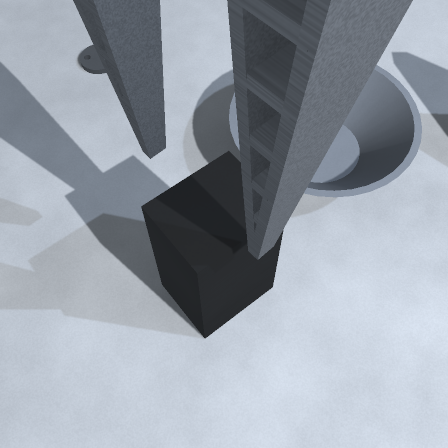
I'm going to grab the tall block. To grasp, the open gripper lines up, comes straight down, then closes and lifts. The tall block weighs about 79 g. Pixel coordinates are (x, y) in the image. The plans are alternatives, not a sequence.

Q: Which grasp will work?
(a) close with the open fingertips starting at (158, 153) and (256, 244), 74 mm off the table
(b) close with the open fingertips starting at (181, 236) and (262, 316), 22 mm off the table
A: (b)

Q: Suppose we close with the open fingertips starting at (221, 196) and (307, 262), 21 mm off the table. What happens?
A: It slips out as the fingers close.

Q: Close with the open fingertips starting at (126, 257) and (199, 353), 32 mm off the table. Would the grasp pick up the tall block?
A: No.

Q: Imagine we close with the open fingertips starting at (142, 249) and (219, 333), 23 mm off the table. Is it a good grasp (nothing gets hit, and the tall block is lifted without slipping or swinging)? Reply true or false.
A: true

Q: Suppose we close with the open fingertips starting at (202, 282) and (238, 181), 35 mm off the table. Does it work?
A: No

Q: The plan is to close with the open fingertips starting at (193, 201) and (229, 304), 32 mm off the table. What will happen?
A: It's held firmly, and lifts cleanly.

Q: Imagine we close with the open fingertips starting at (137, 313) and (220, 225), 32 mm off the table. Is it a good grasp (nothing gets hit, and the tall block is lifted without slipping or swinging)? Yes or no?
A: No
